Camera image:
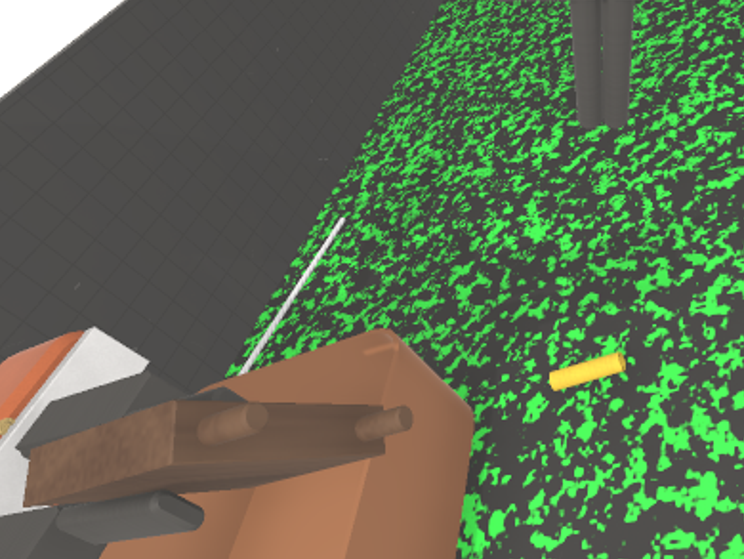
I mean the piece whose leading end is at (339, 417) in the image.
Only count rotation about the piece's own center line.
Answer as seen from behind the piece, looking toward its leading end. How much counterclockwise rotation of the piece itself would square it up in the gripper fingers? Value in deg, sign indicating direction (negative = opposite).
28
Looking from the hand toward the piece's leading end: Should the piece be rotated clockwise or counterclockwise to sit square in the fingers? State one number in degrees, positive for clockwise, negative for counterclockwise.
-28
